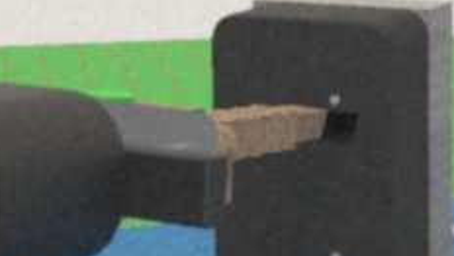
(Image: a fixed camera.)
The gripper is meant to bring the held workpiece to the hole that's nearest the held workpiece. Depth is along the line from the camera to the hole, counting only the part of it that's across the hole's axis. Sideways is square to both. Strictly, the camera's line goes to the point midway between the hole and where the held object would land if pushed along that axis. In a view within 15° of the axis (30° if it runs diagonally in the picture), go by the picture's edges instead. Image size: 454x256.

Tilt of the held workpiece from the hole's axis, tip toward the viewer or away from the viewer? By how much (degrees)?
toward, 2°
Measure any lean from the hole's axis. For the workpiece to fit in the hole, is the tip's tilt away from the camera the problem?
No
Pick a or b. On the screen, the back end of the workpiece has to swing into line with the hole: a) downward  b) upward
a
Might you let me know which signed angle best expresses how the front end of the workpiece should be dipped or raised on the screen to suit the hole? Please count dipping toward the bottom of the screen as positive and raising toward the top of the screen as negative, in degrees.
-8°
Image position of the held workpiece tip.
(308, 121)
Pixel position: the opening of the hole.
(335, 128)
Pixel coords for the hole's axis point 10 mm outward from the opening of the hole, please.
(316, 136)
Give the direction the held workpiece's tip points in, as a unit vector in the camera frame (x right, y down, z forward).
[0.53, -0.03, 0.85]
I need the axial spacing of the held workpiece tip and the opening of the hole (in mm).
9.6 mm
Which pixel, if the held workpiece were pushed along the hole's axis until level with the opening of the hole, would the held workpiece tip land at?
(326, 113)
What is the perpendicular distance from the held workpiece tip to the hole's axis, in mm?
3.8 mm
